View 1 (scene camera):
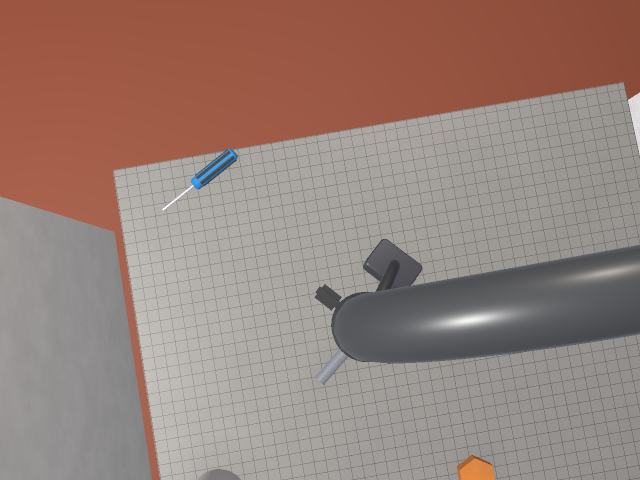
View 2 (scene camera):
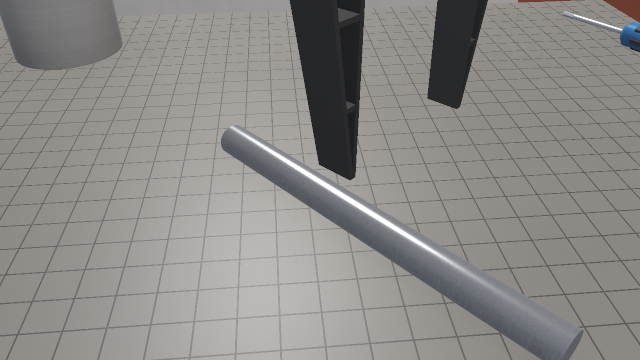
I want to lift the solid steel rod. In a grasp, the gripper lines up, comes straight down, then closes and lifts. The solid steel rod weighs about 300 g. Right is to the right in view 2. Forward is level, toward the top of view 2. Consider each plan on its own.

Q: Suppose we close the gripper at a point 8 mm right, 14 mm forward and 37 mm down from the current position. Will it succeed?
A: No.

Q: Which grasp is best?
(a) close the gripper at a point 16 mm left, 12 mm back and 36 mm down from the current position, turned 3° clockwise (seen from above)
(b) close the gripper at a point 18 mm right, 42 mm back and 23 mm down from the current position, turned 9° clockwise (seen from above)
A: (a)

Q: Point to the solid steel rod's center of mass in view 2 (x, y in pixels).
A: [362, 219]

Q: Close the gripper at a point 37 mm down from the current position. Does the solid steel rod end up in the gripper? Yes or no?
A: Yes

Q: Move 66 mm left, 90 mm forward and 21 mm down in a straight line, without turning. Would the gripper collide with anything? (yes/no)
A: no

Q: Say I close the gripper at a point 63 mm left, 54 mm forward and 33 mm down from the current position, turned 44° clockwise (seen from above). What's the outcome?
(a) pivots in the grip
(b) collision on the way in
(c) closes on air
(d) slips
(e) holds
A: d

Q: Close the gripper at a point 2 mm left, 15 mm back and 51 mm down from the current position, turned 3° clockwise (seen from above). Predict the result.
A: A finger hits the table on the way in.
